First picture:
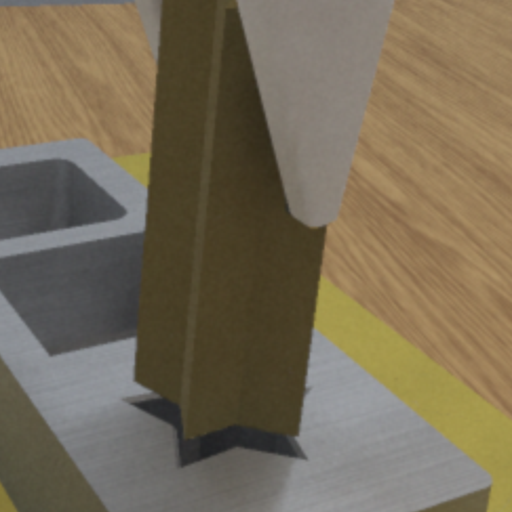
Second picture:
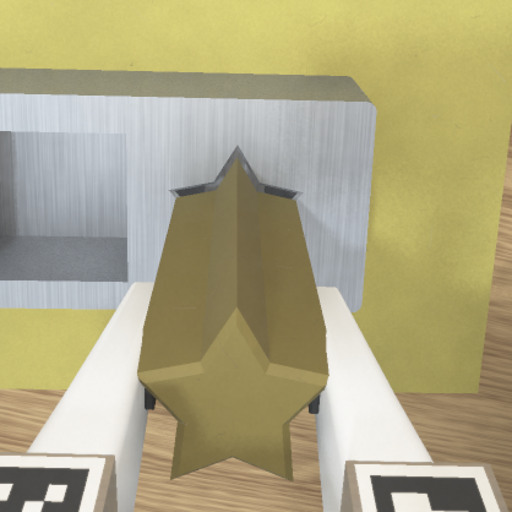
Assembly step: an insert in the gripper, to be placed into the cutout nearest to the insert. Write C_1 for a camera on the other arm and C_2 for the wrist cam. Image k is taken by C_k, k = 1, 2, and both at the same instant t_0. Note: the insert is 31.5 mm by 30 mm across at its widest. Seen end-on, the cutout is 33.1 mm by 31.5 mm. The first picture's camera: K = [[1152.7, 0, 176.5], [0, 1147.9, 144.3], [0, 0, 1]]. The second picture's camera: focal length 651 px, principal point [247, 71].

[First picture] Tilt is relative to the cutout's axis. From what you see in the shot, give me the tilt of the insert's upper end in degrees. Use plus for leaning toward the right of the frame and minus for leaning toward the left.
2°
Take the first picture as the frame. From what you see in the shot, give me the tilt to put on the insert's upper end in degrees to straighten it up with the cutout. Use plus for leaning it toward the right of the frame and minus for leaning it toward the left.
-2°
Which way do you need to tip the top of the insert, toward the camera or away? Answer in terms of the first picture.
toward
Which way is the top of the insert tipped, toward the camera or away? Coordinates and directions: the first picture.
away
